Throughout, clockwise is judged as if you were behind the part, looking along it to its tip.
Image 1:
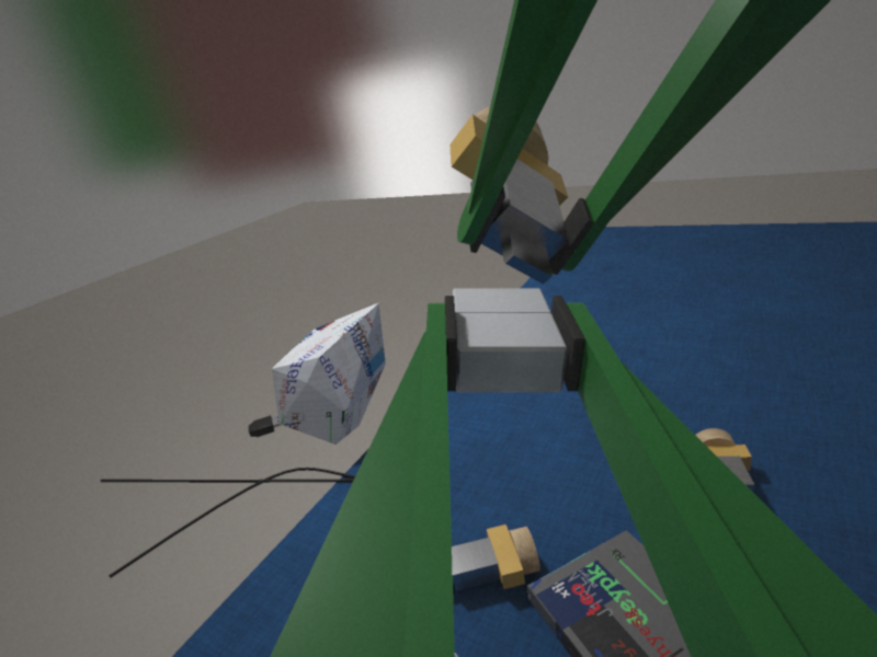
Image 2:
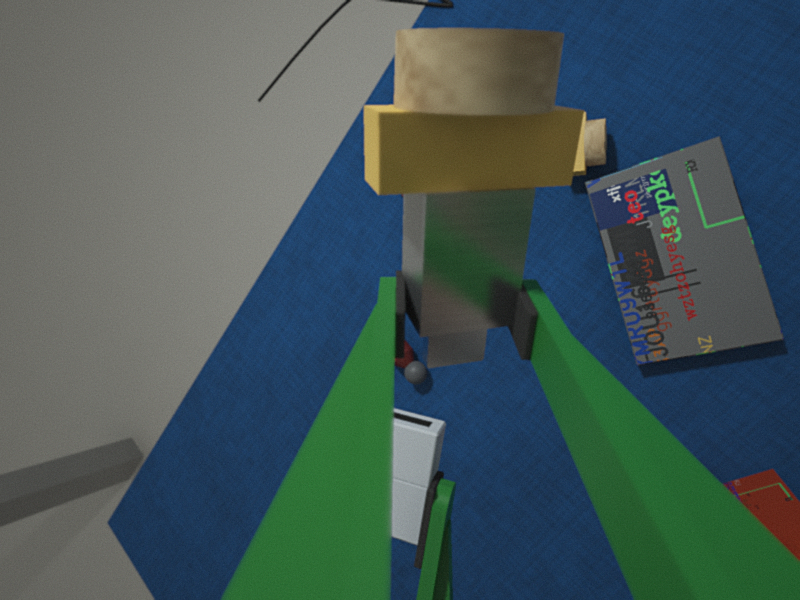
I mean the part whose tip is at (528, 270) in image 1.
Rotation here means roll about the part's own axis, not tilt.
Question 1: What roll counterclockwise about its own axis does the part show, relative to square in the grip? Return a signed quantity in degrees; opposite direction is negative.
15
